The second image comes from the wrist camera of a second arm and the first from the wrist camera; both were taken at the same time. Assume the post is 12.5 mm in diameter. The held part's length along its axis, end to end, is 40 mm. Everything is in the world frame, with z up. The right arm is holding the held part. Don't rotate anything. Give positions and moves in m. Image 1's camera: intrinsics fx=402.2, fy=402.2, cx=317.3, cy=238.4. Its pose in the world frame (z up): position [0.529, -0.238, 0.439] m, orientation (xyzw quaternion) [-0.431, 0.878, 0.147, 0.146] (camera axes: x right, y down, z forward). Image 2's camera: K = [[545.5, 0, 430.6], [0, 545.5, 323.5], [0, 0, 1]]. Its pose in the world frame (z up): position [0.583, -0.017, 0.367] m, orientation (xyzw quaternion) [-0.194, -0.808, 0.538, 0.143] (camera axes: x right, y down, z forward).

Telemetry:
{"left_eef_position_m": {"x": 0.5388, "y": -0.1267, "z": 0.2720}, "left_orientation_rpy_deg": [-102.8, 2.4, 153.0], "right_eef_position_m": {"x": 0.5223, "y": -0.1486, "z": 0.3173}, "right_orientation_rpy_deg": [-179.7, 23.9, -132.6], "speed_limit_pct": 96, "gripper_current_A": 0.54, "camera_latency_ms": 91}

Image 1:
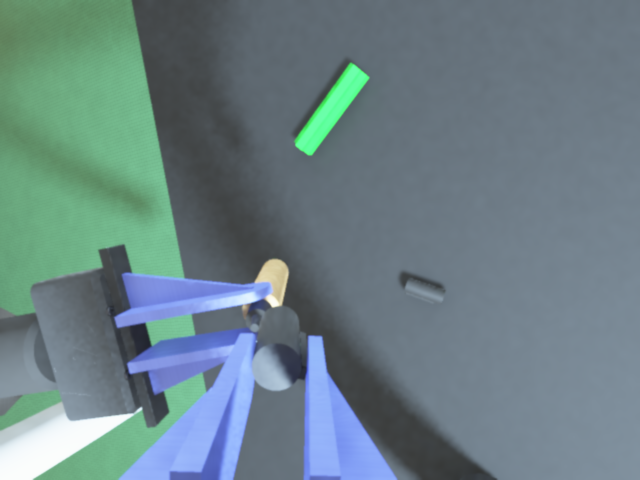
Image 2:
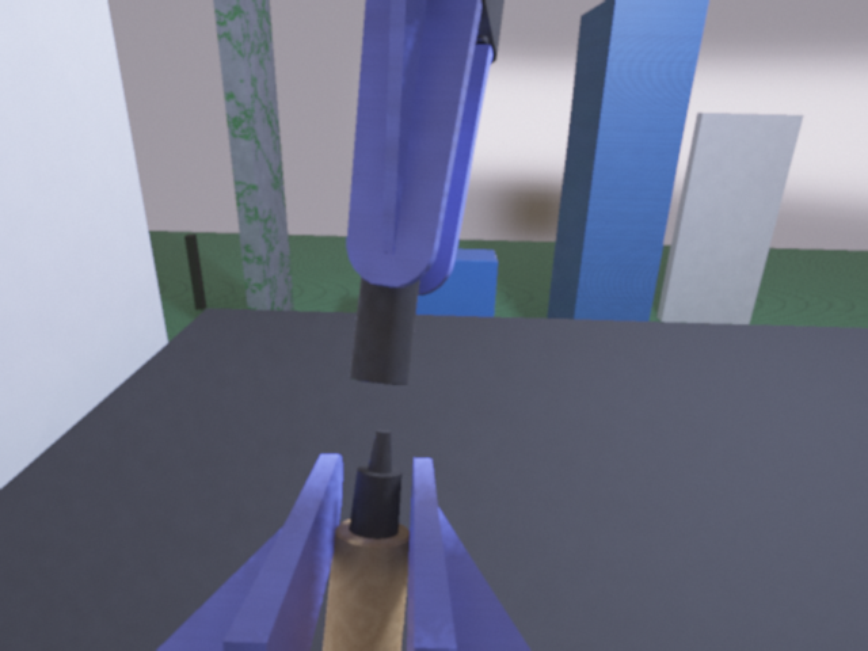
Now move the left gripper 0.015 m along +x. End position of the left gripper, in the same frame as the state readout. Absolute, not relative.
{"x": 0.5538, "y": -0.1267, "z": 0.2720}
